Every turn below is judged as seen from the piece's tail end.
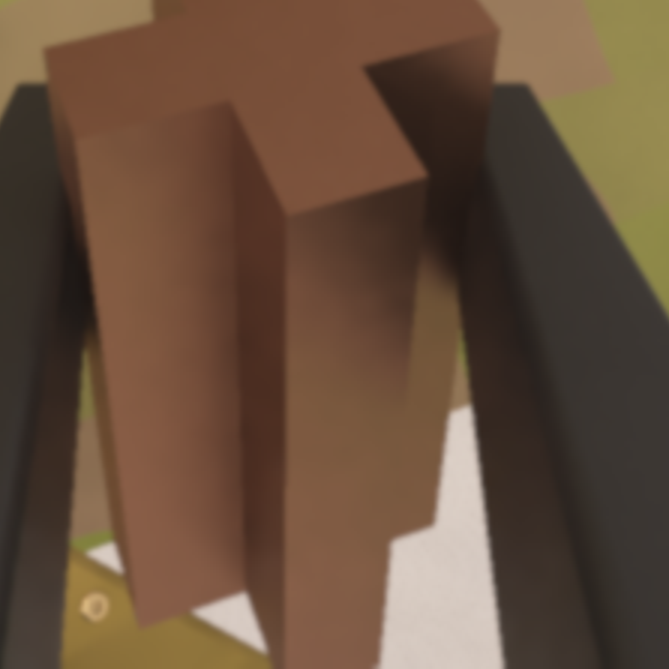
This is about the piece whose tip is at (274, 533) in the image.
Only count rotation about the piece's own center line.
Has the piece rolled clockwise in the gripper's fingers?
No
